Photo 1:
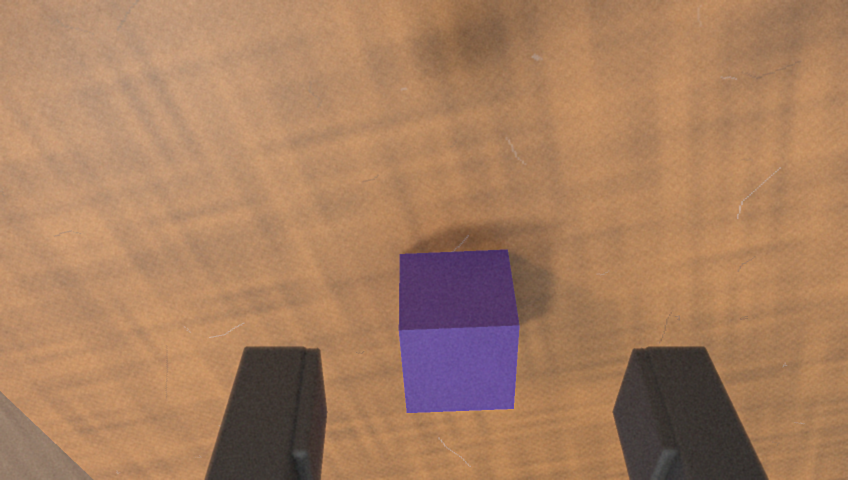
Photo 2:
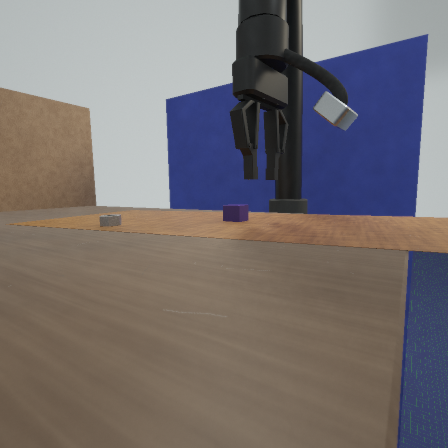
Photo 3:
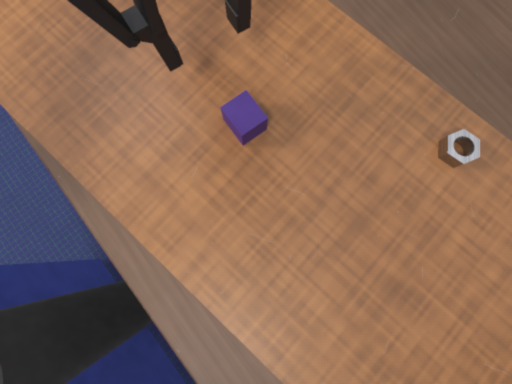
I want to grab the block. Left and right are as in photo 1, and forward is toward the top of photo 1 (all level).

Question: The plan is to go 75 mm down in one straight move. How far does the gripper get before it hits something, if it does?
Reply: About 60 mm
